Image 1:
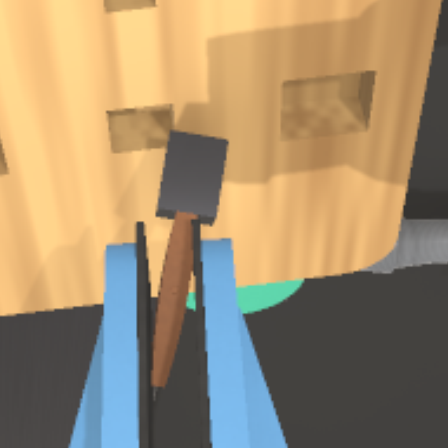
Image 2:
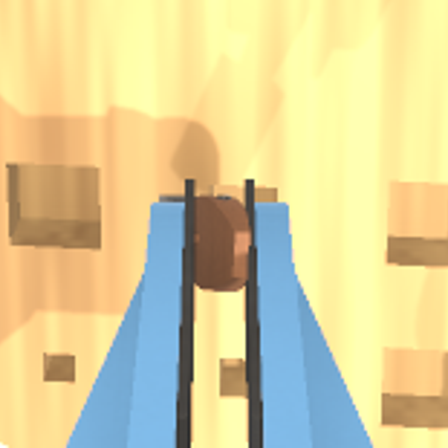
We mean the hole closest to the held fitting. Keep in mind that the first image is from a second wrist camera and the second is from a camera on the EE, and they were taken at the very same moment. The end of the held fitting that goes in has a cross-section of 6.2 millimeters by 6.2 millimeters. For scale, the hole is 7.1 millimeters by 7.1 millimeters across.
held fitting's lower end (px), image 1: (197, 140)
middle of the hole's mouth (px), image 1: (142, 129)
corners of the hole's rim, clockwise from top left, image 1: (106, 111), (173, 103), (176, 146), (111, 153)
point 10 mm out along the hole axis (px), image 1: (152, 203)
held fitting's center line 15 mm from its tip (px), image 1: (175, 279)
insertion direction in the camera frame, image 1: [-0.11, -0.81, 0.58]
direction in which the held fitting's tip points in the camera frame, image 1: [0.16, -0.98, 0.13]
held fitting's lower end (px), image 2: (186, 226)
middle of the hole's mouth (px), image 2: (242, 215)
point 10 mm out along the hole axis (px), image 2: (235, 272)
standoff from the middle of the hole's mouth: 2.5 mm
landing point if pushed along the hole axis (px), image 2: (188, 213)
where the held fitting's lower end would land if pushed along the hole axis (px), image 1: (194, 122)
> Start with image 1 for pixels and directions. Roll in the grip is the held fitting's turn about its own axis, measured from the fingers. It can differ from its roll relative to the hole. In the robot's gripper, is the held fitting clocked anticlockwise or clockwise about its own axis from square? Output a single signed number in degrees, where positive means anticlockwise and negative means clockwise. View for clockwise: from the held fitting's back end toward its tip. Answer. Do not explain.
-4
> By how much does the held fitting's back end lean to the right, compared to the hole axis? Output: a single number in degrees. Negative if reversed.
-18
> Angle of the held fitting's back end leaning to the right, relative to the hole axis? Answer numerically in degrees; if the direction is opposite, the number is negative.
-18
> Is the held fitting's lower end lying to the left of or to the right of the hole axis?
right
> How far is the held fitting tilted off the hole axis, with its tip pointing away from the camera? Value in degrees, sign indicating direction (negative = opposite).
-27
